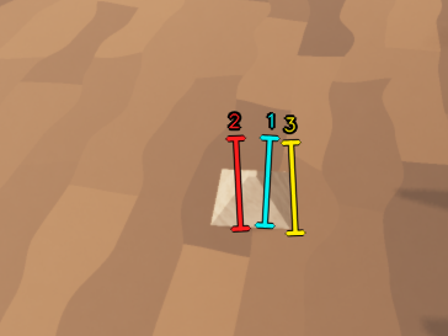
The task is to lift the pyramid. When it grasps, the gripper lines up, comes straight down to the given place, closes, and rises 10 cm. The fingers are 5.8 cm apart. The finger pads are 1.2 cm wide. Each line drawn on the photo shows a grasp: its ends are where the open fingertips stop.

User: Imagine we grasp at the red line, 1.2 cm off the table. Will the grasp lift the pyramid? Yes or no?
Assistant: No
